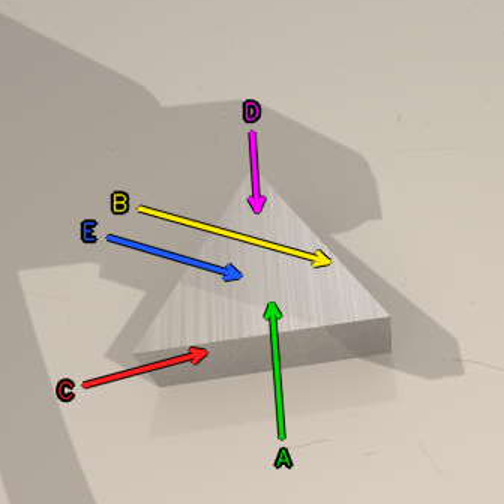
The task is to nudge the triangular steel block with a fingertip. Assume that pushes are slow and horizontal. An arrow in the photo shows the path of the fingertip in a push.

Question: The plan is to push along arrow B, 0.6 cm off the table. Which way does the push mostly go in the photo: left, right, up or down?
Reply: right

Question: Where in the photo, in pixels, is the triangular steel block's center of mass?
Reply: (266, 292)

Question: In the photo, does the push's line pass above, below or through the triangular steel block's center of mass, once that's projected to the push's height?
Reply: Above it

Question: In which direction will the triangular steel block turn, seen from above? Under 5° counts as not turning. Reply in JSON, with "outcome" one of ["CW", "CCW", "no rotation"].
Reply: {"outcome": "CW"}
